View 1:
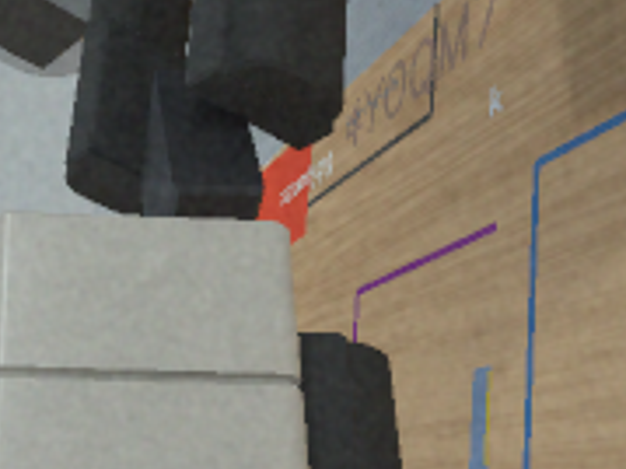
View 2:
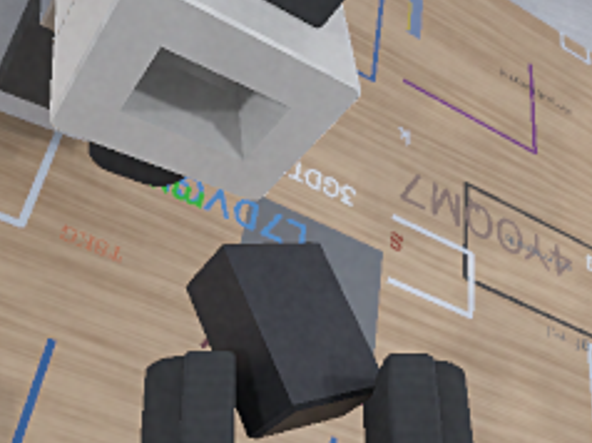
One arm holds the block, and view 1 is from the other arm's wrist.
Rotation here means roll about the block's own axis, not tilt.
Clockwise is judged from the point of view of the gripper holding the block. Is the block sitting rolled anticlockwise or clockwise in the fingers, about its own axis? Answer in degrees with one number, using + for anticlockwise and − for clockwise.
-34
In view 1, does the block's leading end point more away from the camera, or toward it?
Toward
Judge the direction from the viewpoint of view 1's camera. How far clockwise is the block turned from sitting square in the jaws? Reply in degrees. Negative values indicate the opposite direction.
-34
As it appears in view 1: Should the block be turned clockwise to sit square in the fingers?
Yes
